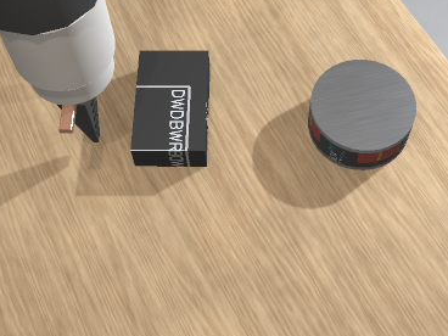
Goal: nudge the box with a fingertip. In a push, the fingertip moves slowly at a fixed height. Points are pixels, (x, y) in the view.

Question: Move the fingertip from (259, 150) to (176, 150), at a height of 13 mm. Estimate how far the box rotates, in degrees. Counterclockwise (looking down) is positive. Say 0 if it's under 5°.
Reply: -21
